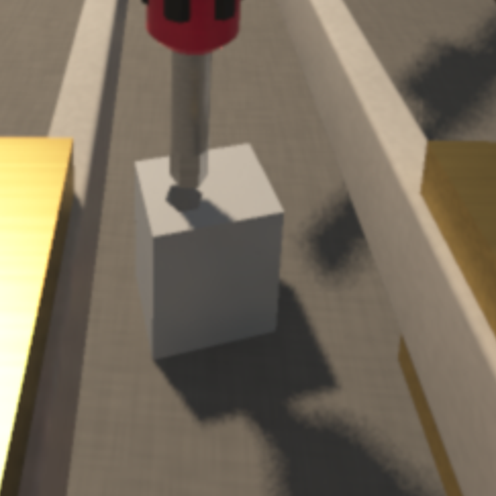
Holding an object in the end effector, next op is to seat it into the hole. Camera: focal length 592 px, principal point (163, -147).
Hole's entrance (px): (183, 196)
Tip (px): (188, 176)
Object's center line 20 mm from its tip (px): (190, 107)
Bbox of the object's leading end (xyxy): [173, 165, 204, 187]
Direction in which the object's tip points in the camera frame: [-0.01, 0.97, 0.25]
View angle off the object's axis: 47.1°
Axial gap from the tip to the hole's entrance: 8 mm
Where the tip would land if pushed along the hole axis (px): (188, 202)

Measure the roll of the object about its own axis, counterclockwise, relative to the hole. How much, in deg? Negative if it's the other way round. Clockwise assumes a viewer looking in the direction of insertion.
-12.9

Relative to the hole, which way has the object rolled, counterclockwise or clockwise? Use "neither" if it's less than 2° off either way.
Clockwise

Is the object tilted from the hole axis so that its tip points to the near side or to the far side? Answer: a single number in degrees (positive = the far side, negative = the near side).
+0.3

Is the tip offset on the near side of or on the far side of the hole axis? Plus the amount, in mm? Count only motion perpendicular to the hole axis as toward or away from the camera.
Near side, 2 mm
